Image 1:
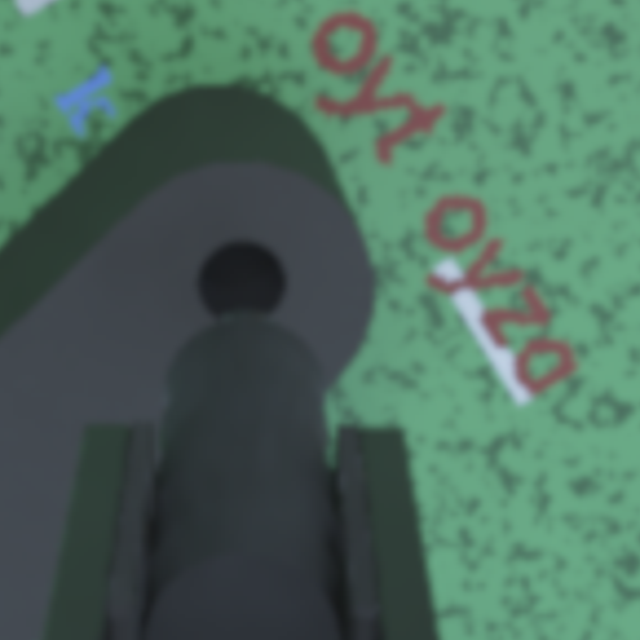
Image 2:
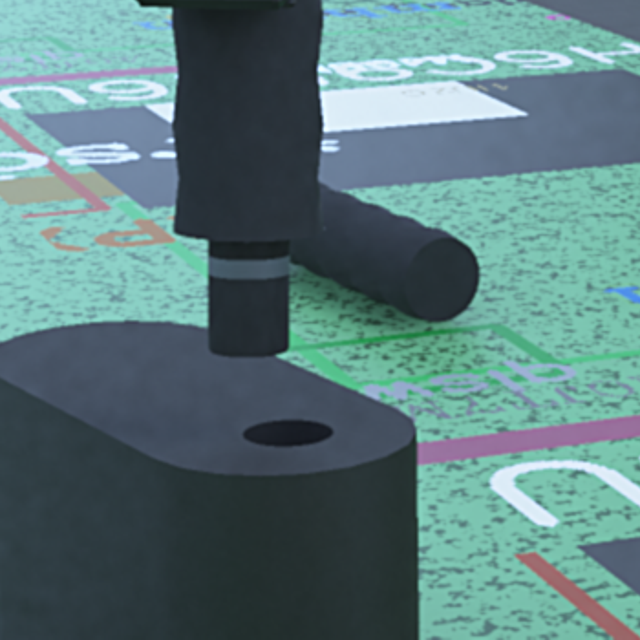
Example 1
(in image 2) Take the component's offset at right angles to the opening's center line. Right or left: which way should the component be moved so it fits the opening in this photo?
right
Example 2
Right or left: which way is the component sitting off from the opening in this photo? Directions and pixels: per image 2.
left
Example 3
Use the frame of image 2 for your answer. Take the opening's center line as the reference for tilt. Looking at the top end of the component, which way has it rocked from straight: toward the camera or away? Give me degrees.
Away from the camera, 5°
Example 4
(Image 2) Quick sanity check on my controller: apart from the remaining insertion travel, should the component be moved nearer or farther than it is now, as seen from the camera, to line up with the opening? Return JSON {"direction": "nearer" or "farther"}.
{"direction": "nearer"}
